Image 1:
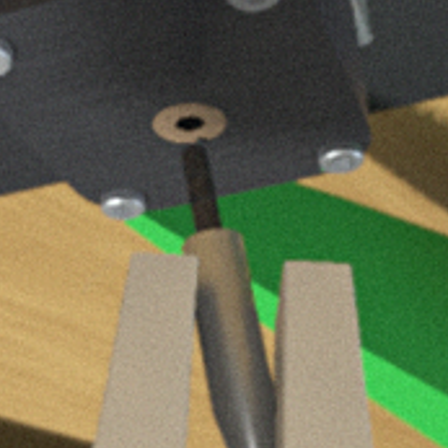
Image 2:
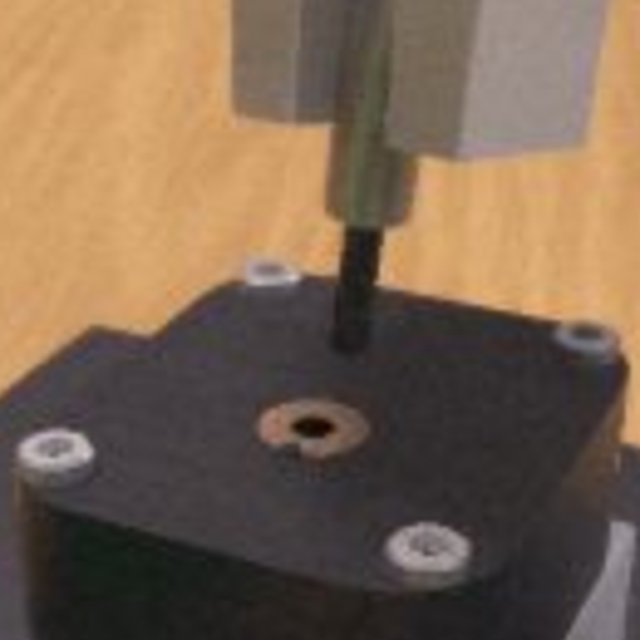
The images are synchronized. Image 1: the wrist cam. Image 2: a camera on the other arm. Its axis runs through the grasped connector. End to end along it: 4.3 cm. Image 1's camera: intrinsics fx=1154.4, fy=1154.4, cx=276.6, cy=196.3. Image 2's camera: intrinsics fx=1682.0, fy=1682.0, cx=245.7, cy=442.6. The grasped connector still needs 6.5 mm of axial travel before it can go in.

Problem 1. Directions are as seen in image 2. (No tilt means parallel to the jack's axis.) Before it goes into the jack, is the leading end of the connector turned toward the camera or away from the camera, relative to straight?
away
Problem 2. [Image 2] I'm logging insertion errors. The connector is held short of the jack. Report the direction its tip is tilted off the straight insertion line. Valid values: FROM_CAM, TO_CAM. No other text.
FROM_CAM
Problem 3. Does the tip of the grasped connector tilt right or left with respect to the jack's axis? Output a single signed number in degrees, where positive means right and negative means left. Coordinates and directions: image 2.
-5
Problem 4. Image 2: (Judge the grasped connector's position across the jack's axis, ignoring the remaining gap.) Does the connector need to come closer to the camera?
Yes.
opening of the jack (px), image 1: [189, 123]
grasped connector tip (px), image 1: [193, 149]
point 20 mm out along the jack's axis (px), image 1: [196, 255]
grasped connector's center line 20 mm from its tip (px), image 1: [220, 286]
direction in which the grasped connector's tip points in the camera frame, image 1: [-0.20, -0.86, 0.46]
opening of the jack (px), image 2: [313, 427]
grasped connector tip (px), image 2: [347, 349]
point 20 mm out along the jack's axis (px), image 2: [317, 219]
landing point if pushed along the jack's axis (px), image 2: [345, 413]
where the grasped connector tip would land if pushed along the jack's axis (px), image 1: [191, 107]
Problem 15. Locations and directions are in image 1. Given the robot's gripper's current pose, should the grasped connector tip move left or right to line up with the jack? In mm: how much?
0 mm
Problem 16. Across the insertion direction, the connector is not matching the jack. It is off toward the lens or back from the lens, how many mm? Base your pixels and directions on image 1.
Toward the lens, 4 mm.
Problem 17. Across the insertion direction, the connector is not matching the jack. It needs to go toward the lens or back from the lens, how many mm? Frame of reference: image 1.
Back from the lens, 4 mm.
